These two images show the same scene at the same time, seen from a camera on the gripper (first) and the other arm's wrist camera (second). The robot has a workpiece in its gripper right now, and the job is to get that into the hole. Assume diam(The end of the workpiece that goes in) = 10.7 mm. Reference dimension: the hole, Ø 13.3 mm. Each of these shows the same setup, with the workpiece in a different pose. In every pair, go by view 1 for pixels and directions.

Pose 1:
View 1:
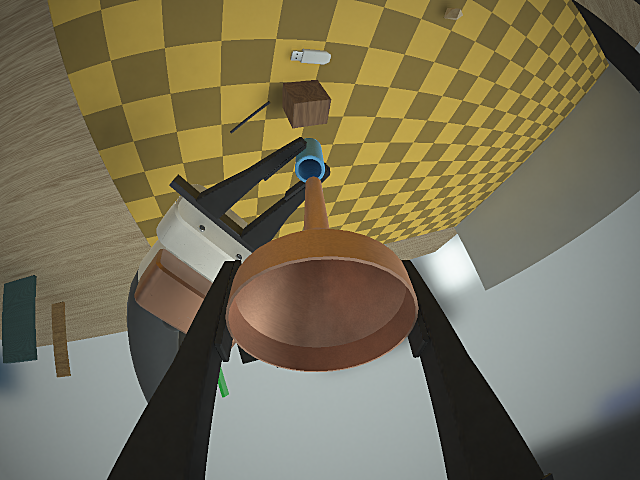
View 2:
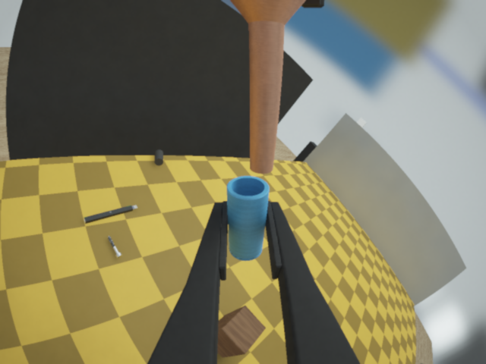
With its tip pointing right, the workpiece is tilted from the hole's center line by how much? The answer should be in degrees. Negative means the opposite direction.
-0.2
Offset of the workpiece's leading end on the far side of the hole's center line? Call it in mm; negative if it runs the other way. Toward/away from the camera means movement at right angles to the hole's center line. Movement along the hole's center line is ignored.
+5
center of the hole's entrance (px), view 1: (309, 169)
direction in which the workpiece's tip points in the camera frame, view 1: [-0.02, -0.63, 0.78]

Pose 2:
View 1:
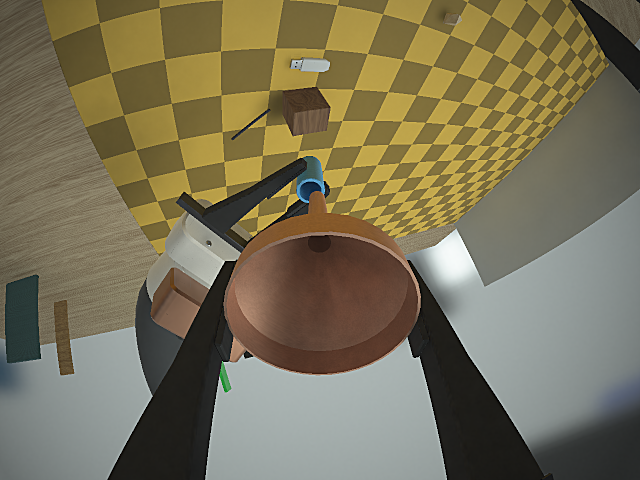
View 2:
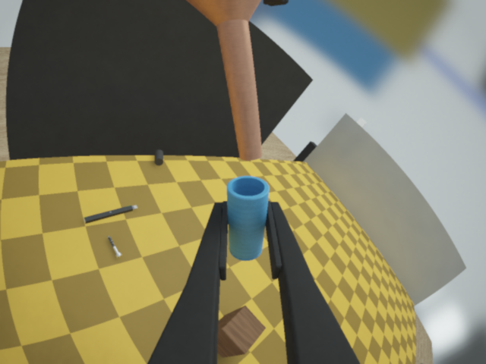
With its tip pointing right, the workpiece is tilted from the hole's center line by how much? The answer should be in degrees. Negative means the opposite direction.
+0.8
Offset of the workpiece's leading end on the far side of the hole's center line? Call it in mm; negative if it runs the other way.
-1
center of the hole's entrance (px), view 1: (310, 191)
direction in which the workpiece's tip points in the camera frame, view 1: [0.01, -0.52, 0.85]

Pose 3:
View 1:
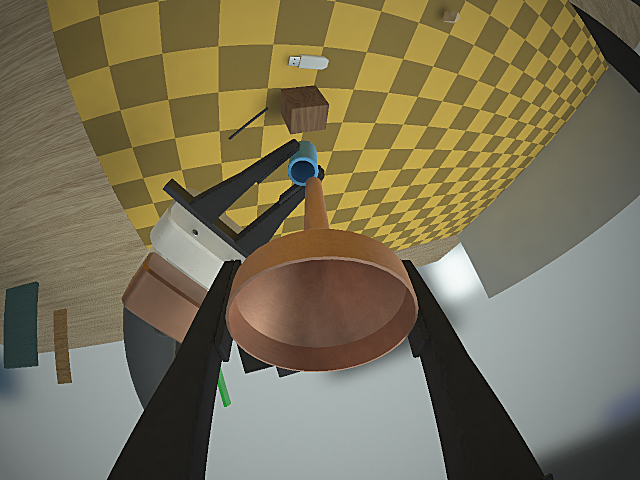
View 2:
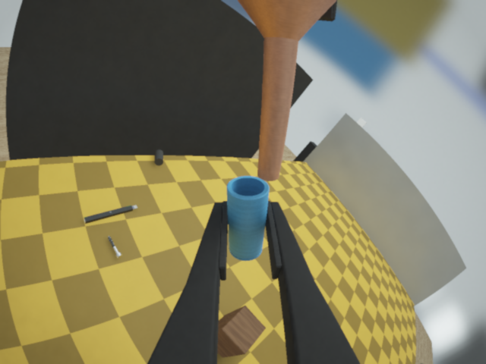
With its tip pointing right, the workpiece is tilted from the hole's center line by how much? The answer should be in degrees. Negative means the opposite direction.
-0.7
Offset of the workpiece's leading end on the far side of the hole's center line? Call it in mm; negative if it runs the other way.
+5
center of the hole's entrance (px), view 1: (302, 171)
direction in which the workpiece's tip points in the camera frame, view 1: [-0.02, -0.63, 0.78]
